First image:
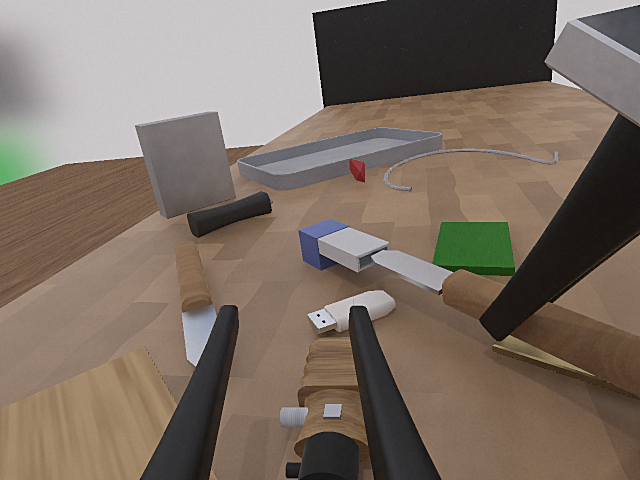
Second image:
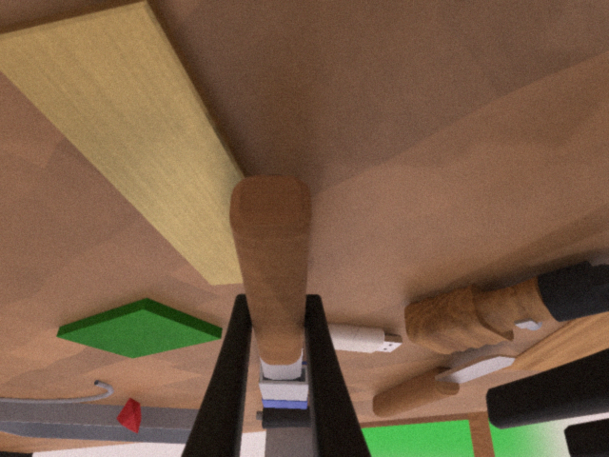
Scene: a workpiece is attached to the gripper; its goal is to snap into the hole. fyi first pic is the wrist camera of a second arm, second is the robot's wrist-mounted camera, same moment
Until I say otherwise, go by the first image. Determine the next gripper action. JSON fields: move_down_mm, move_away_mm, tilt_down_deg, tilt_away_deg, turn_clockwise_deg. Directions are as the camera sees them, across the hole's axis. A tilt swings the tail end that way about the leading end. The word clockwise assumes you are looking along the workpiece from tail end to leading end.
{"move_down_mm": 2.1, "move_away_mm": 1.1, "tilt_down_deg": 0, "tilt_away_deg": 0, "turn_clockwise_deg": 3}
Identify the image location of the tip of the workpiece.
[376, 254]
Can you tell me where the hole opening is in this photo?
[374, 257]
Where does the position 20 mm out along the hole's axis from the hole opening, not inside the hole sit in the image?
[400, 268]
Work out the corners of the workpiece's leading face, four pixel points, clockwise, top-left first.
[370, 256], [382, 250], [383, 252], [371, 258]
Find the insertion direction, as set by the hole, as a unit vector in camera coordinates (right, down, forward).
[-0.55, -0.25, 0.79]
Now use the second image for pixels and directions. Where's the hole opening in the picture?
[284, 374]
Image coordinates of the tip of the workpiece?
[282, 378]
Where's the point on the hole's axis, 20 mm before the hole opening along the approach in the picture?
[283, 362]
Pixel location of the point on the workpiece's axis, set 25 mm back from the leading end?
[281, 363]
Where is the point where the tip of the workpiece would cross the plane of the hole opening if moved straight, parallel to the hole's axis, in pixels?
[283, 379]
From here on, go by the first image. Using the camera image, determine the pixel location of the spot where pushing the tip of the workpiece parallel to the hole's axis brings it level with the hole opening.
[374, 253]
